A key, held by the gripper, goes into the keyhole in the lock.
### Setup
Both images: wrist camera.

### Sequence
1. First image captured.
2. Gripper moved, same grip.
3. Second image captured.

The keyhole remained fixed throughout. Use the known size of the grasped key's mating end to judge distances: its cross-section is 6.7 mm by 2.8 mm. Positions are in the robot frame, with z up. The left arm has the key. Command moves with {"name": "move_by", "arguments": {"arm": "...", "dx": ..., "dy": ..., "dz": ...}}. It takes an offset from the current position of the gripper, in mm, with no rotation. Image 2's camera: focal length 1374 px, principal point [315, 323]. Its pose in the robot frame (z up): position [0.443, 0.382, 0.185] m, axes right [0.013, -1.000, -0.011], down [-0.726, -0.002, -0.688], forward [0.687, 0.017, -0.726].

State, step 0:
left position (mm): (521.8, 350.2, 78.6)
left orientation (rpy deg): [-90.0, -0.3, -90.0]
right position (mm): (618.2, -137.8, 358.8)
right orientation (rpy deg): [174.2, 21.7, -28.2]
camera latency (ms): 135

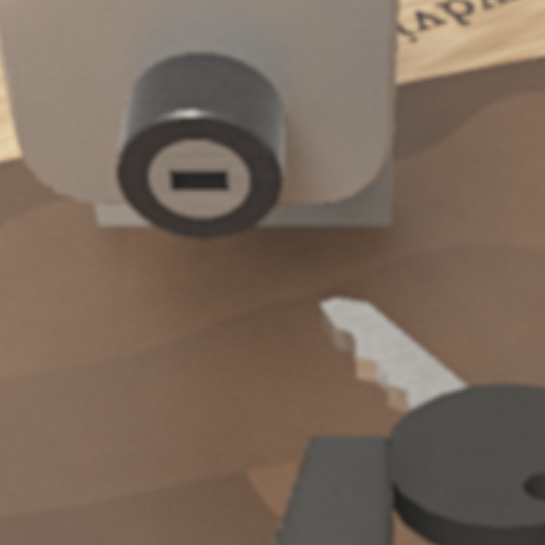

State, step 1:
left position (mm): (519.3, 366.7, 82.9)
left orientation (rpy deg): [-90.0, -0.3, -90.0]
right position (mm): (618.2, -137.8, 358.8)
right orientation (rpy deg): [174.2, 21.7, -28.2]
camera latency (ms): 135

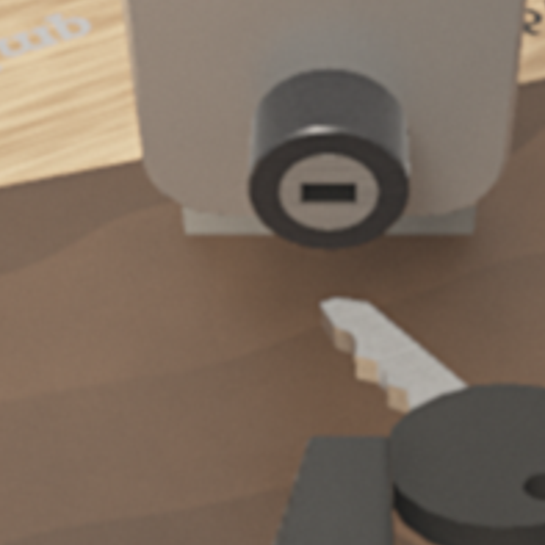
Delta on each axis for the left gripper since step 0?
(-2.5, 16.5, 4.3)
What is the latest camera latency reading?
135 ms
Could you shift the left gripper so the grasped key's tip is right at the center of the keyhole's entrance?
{"name": "move_by", "arguments": {"arm": "left", "dx": 28.1, "dy": 0.3, "dz": -6.7}}
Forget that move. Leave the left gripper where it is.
{"name": "move_by", "arguments": {"arm": "left", "dx": 0.0, "dy": 0.0, "dz": 0.0}}
